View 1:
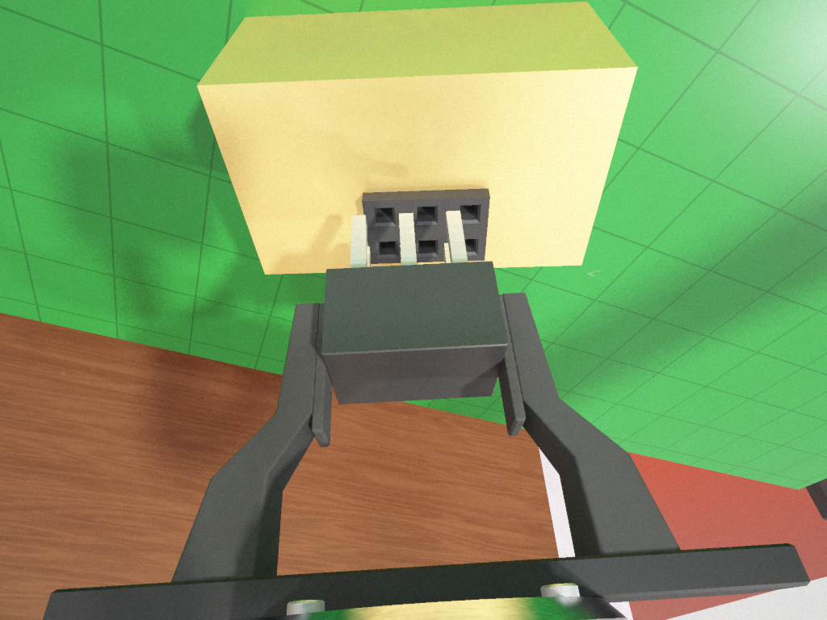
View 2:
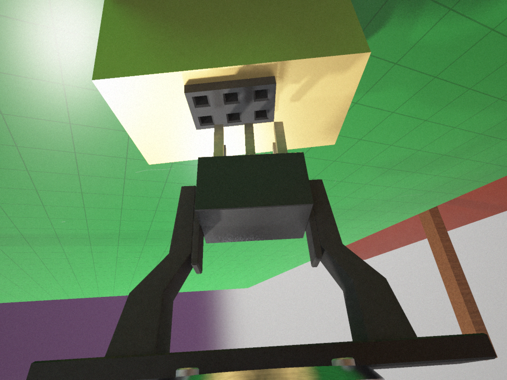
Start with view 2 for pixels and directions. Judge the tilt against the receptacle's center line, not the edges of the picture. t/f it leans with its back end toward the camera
true
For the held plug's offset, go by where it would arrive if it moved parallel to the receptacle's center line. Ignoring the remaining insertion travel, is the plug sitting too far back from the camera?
Yes.
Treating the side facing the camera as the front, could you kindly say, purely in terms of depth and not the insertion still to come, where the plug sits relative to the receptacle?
Behind it
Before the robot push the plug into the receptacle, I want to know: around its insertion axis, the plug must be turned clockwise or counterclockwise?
Counterclockwise
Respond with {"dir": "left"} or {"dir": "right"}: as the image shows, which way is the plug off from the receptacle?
{"dir": "right"}
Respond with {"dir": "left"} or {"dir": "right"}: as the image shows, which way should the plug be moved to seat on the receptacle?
{"dir": "left"}
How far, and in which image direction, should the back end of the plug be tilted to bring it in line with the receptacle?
3° to the right
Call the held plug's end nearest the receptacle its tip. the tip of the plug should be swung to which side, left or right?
left
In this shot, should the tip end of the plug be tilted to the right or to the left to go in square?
It should be tilted to the left.
